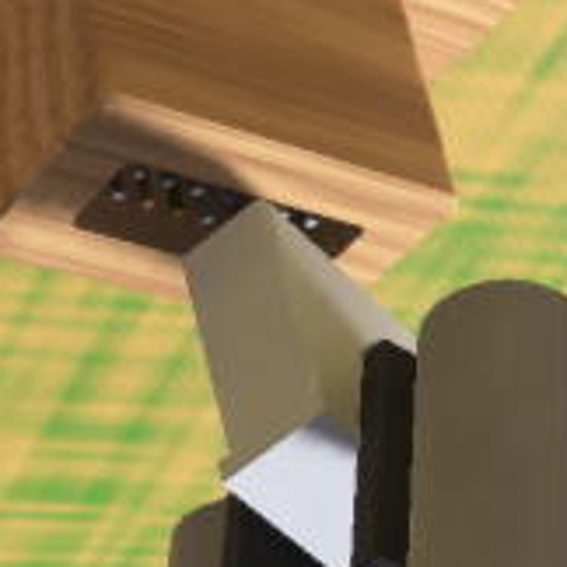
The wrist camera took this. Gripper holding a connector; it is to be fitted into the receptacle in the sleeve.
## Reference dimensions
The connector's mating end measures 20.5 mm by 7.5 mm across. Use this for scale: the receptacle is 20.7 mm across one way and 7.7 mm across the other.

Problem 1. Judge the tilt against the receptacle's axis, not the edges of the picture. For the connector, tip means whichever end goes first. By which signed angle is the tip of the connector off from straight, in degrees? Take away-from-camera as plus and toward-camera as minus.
+17°
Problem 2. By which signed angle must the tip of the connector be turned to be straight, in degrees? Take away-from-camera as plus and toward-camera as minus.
-17°
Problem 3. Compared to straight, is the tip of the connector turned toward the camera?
No
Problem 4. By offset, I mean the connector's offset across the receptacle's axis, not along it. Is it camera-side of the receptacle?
No.
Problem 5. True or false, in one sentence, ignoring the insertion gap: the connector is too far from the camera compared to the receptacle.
True, it is too far from the camera.
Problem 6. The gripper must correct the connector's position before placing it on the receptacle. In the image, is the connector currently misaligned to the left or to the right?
To the right
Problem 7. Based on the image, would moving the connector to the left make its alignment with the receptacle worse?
No
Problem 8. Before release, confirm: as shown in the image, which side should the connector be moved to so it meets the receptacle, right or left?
Left
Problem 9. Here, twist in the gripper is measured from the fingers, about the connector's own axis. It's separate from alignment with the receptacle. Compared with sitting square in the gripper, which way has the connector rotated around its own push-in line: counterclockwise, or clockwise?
It has rotated clockwise, by 17 degrees.
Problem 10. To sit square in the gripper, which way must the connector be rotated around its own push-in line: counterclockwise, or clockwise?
It must be rotated counterclockwise, by 17 degrees.
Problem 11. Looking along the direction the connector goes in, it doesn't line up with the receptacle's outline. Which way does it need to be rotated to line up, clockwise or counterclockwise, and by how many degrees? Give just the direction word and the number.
counterclockwise 18
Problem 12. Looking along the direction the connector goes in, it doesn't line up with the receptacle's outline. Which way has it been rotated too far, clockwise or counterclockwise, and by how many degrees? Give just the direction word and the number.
clockwise 18
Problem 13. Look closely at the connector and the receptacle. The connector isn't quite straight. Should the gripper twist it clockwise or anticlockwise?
anticlockwise
